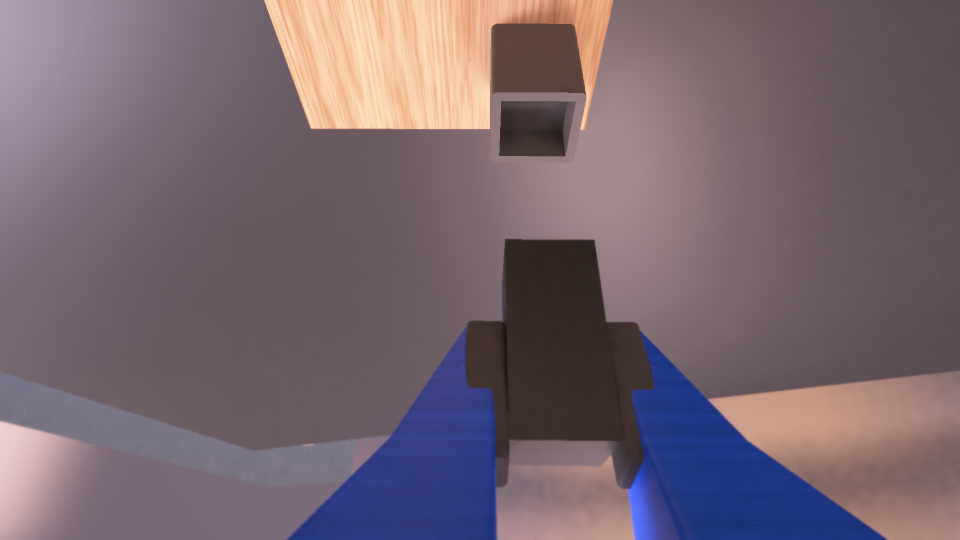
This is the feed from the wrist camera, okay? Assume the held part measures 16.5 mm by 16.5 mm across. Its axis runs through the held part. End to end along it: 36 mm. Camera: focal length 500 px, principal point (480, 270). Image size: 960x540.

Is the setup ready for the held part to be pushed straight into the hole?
Yes. It's lined up and straight, so slide it straight in.

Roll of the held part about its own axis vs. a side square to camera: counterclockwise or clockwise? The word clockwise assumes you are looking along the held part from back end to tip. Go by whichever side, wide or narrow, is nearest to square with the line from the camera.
clockwise

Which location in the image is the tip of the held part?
(545, 264)

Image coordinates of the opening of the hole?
(535, 130)

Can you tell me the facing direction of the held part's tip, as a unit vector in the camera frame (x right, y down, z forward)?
[0.01, -0.84, 0.55]

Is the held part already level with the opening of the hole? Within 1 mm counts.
no

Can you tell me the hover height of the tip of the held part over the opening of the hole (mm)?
39 mm

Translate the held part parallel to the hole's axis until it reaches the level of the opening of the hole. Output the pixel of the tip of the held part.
(535, 129)
